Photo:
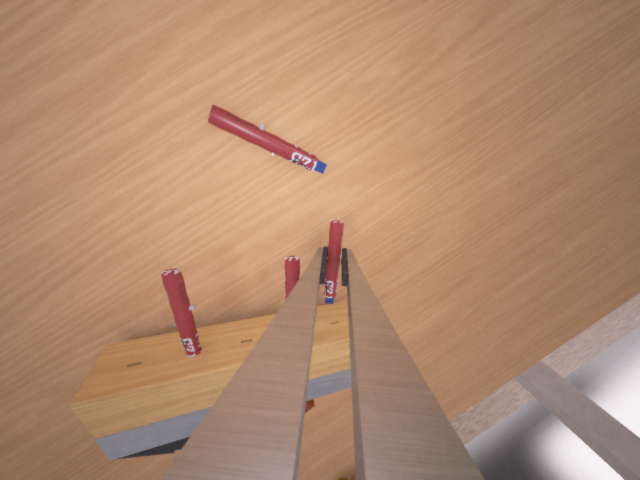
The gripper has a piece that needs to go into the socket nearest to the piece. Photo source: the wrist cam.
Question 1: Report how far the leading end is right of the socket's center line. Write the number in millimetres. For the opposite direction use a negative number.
-3.6

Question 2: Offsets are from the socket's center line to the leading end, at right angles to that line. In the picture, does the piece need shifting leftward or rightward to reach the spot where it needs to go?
It needs shifting rightward.

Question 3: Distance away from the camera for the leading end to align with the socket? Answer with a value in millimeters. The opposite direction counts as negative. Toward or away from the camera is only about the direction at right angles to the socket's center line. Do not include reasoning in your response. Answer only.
-7.5

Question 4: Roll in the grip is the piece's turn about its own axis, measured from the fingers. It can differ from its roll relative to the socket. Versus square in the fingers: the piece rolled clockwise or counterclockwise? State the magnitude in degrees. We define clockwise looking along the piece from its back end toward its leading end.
Unclear from this view: somewhere between 12° clockwise and 24° counterclockwise. I'd look again from closer, or from another side.

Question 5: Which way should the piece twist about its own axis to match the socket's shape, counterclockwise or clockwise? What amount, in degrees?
Can't tell exactly from this view: probably between 7° counterclockwise and 42° counterclockwise. A closer look or another angle would help.

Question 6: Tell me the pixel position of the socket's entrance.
(334, 322)

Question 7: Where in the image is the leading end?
(329, 303)

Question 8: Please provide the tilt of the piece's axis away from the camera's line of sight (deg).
50°

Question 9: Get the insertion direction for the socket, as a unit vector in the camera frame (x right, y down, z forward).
[-0.05, 0.90, 0.43]

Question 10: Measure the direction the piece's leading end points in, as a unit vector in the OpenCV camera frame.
[-0.06, 0.91, 0.42]

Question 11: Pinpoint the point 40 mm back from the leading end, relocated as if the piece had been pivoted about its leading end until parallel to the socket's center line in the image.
(335, 233)

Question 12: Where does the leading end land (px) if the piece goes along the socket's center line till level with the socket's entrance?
(328, 311)
